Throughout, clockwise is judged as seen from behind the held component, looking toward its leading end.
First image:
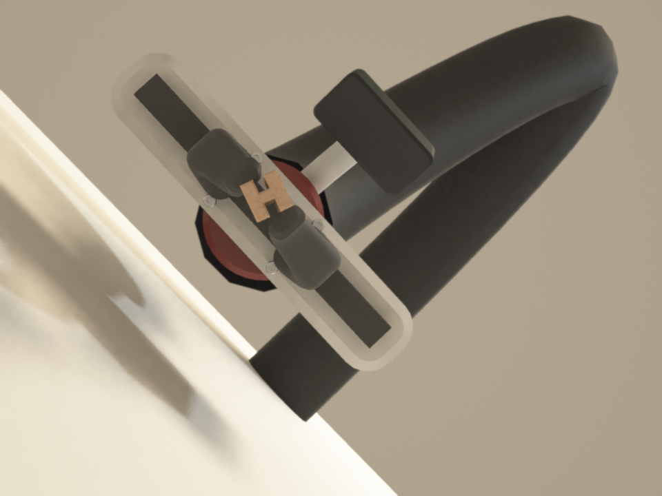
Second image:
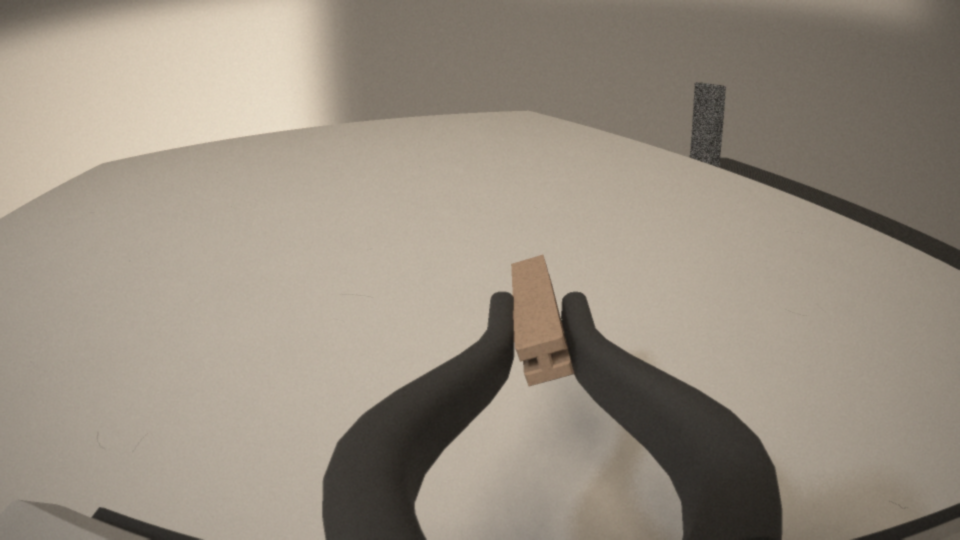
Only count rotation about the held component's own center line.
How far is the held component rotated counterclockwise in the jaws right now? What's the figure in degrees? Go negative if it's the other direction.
17

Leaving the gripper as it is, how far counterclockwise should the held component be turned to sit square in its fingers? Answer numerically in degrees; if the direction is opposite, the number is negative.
-17
